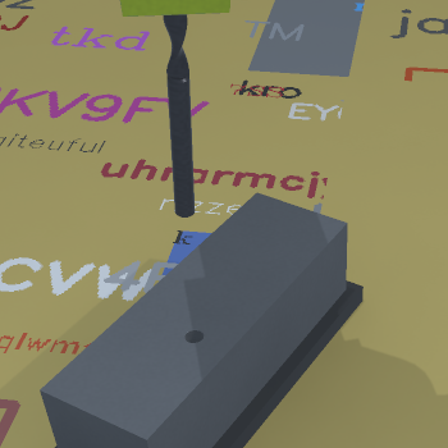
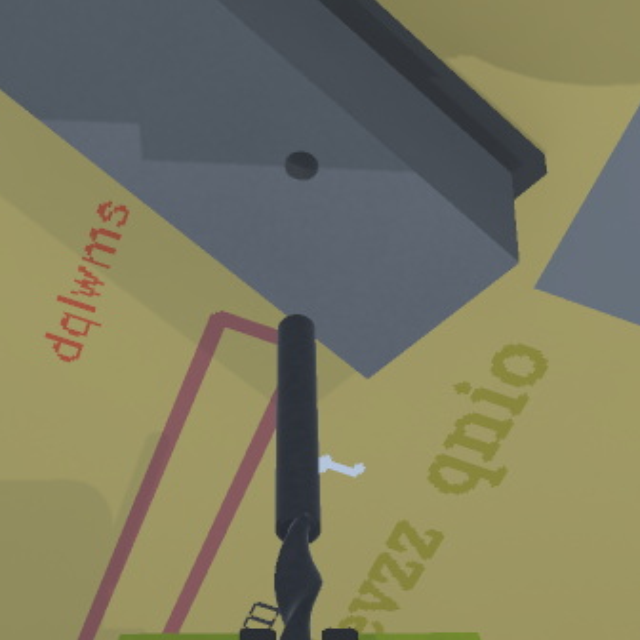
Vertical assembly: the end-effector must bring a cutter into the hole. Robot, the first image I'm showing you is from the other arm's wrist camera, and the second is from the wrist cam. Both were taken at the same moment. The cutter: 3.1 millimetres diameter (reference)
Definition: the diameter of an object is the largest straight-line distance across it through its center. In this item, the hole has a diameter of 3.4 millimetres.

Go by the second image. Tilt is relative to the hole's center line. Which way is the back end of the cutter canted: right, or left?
It's canted right.

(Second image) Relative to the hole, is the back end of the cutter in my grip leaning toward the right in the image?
Yes

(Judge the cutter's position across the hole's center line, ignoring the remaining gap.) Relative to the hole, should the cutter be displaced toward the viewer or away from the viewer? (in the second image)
Away from the viewer

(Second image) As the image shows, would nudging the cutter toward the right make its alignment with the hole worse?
Yes

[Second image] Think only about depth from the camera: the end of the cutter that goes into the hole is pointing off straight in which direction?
Away from the camera

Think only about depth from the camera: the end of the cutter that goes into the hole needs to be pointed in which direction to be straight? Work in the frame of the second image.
Toward the camera

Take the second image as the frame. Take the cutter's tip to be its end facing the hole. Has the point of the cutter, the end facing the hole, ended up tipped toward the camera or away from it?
Away from it
